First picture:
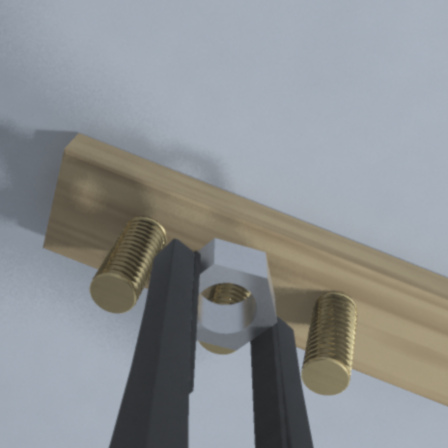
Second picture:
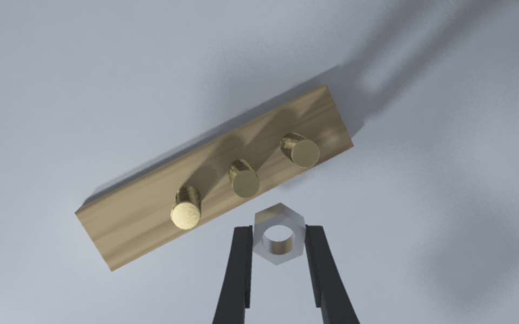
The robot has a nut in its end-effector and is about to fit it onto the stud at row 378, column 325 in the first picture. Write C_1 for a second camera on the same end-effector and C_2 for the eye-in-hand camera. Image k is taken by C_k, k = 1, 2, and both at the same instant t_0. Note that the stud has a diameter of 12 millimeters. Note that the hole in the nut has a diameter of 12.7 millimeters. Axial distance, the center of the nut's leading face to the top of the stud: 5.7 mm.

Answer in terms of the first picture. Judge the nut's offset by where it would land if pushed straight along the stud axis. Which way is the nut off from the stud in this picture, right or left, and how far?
Left, 26.7 mm
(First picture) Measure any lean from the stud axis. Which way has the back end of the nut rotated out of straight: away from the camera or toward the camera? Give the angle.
Toward the camera, 3°
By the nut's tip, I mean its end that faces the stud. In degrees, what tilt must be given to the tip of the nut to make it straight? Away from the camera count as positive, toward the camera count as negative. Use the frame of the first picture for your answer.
-3°
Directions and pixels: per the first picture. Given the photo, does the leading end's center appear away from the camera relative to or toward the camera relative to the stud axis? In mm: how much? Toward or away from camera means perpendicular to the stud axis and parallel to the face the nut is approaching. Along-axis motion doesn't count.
Toward, 24.9 mm
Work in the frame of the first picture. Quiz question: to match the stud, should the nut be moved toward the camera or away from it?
Away from it
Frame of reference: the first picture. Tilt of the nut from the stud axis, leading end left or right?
Left
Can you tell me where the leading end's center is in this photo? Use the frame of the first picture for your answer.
(225, 280)
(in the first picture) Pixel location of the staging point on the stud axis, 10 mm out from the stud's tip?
(321, 407)
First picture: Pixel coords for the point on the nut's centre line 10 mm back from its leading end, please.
(225, 308)
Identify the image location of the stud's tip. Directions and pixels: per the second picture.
(185, 215)
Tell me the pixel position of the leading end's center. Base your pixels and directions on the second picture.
(278, 227)
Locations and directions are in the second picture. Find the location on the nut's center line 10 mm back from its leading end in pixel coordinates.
(278, 239)
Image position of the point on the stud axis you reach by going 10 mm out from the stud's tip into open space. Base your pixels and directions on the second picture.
(184, 223)
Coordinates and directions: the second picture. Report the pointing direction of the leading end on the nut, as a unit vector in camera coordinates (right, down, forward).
[0.01, -0.33, 0.94]
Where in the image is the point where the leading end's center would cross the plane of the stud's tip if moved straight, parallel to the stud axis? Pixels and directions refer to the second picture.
(275, 222)
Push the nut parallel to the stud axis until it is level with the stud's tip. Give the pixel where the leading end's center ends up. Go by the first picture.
(231, 266)
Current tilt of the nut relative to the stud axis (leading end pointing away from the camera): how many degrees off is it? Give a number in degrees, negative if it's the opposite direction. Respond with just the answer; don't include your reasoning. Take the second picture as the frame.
-7
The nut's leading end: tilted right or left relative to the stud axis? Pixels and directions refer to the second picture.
Right
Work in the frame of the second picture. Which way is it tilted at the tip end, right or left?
right
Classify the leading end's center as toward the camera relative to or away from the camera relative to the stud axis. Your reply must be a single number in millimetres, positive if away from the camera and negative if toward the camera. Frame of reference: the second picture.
10.9
